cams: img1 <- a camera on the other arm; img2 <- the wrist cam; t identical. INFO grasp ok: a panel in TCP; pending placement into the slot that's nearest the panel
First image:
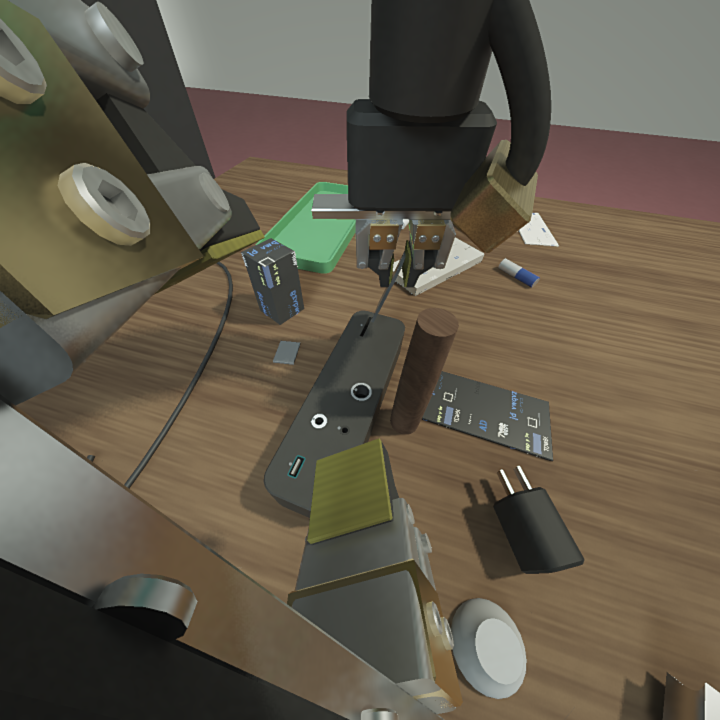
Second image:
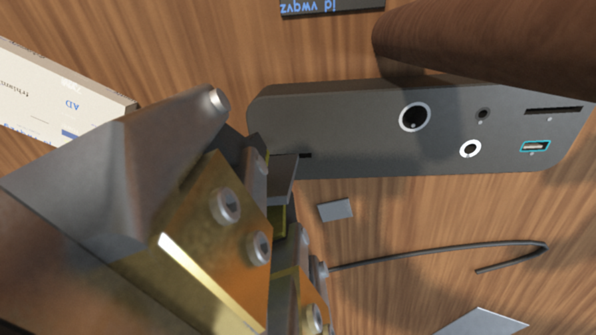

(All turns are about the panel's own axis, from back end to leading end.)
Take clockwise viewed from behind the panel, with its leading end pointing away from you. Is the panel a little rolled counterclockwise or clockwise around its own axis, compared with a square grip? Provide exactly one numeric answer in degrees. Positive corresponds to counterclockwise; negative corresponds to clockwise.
-18
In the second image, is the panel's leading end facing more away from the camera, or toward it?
away
